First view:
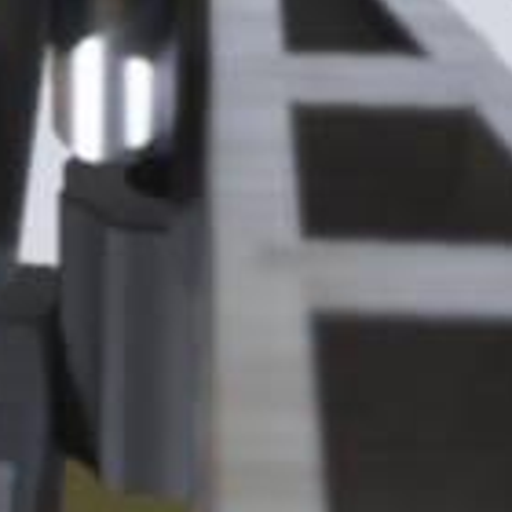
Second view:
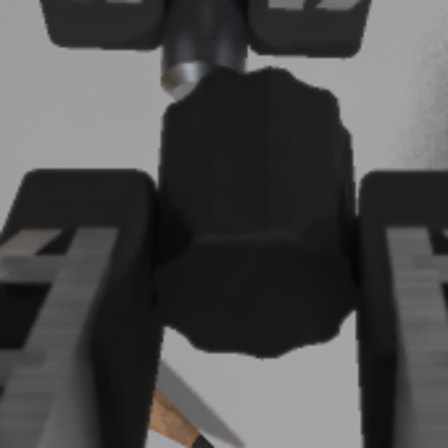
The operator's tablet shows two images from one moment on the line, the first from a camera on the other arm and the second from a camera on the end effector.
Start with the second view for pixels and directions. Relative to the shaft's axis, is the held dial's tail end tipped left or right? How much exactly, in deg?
Right, 1 deg
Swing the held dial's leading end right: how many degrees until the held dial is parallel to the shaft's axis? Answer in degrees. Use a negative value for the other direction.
1
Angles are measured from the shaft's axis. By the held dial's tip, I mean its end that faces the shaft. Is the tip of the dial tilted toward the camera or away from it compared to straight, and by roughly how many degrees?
Away from the camera, 18°
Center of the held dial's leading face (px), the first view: (185, 175)
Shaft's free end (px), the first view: (111, 132)
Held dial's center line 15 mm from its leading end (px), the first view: (180, 400)
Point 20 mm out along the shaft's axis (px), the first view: (109, 367)
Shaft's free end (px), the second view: (202, 95)
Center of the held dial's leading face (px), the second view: (255, 134)
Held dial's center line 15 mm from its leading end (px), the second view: (256, 278)
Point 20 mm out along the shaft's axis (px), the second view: (192, 327)
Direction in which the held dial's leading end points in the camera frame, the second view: [-0.04, -0.73, 0.68]
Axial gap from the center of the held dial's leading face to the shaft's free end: 3.4 mm
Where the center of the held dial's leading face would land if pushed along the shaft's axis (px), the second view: (256, 98)
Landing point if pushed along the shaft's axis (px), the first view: (187, 132)
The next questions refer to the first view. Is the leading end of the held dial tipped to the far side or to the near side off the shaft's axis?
Far side
